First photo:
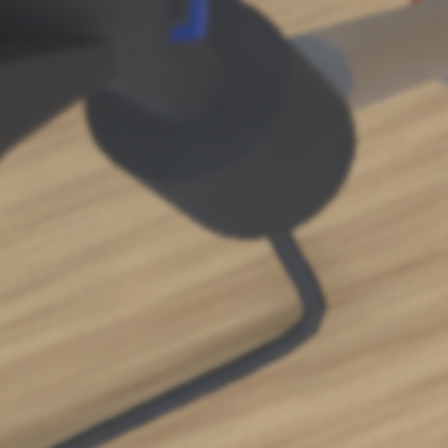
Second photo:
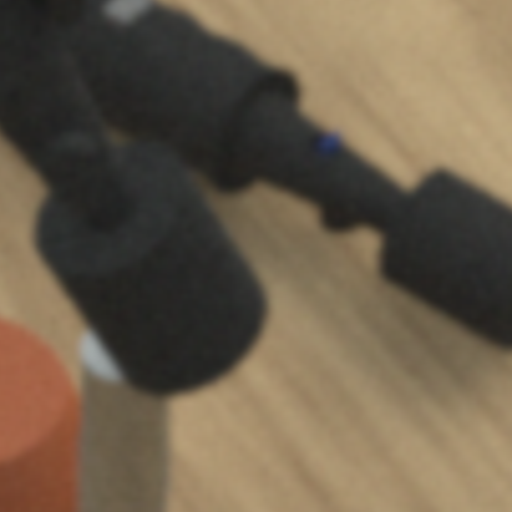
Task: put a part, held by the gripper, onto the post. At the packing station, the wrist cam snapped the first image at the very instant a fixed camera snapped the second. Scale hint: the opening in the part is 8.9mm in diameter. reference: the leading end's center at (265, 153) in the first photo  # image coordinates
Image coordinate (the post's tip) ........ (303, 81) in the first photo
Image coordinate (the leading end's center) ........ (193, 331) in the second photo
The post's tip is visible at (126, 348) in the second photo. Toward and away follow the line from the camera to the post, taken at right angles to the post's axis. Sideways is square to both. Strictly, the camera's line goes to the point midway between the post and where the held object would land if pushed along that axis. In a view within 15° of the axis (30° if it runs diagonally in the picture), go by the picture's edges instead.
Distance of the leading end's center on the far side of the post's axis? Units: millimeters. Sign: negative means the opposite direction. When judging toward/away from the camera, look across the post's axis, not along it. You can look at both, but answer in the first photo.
3.8
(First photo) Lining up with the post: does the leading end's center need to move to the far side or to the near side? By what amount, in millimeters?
Near side, 3.8 mm
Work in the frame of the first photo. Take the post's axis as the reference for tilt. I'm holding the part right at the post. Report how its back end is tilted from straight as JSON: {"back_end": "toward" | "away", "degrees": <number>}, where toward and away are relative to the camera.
{"back_end": "toward", "degrees": 10}
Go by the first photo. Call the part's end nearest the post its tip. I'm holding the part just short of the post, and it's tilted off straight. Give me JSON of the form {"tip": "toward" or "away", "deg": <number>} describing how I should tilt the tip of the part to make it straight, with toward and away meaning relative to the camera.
{"tip": "toward", "deg": 10}
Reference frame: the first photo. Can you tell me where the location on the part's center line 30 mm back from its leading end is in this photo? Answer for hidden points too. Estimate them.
(123, 29)
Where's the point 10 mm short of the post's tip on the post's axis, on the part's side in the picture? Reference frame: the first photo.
(259, 96)
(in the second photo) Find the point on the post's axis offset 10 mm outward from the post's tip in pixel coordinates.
(128, 268)
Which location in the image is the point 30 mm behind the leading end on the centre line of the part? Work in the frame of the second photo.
(50, 120)
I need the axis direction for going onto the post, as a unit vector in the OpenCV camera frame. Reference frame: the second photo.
[-0.04, 0.81, 0.59]
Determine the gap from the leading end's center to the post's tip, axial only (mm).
3.3 mm
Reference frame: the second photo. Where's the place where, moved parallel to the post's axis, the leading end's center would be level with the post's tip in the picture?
(192, 357)
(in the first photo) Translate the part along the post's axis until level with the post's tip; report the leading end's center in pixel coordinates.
(280, 147)
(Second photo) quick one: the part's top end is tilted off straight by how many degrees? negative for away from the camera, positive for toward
+4°
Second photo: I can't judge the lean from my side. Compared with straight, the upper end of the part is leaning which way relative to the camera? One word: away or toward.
toward
